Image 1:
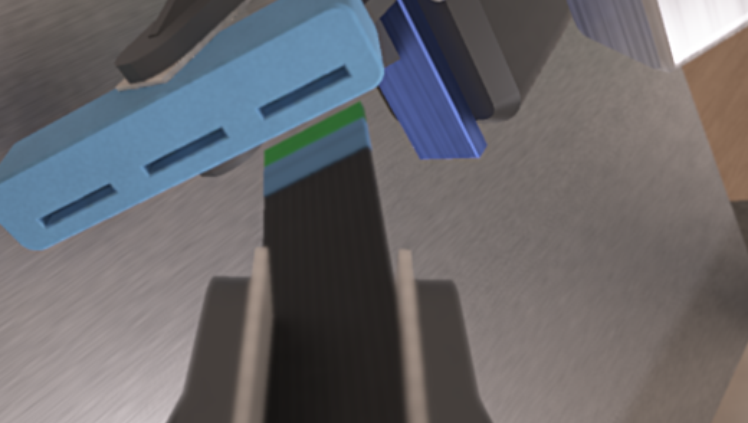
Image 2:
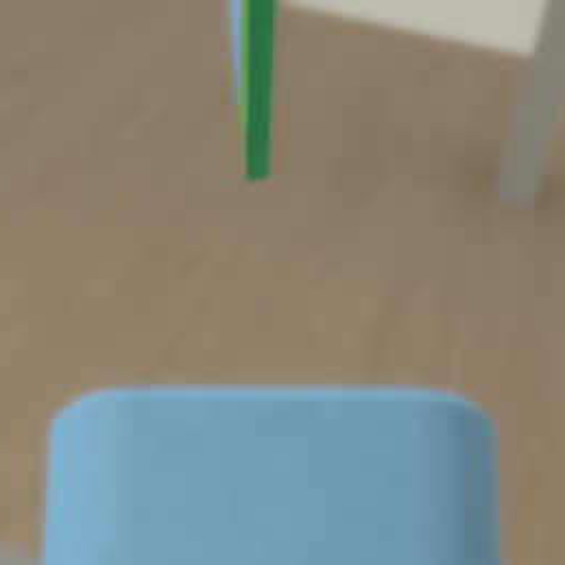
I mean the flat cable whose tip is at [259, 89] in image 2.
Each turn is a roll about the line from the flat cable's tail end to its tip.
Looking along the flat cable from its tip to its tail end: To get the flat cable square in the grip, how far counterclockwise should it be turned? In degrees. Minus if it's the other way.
30
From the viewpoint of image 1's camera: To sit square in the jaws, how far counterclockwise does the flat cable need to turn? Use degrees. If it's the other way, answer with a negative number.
-30
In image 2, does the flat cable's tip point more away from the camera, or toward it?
toward
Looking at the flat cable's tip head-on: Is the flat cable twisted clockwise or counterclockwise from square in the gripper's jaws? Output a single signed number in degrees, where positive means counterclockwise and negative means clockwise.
-30
